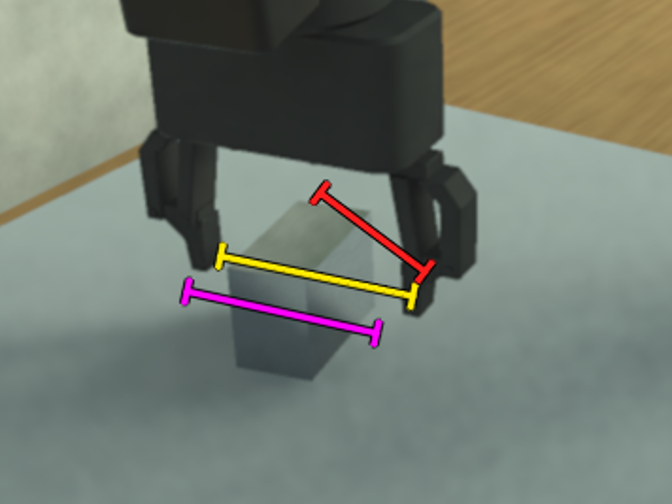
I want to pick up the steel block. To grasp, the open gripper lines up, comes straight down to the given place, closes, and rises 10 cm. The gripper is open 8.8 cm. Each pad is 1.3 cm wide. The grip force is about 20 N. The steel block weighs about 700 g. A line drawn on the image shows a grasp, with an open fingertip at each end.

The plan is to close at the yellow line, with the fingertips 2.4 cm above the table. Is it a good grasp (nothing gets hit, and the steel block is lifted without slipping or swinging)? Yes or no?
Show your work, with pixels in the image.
Open fingertips: (220, 256) and (412, 296)
Way in: clear.
The fingers overlap it by 2.0 cm from their tips.
Width at the pads: 3.3 cm
Once gripped, the pads press on it head-on.
Weight: about 700 g
Center of mass: (304, 288), 0.8 cm horizontally from the middle of where it's gripped
The pads can hold that.
Answer: Yes
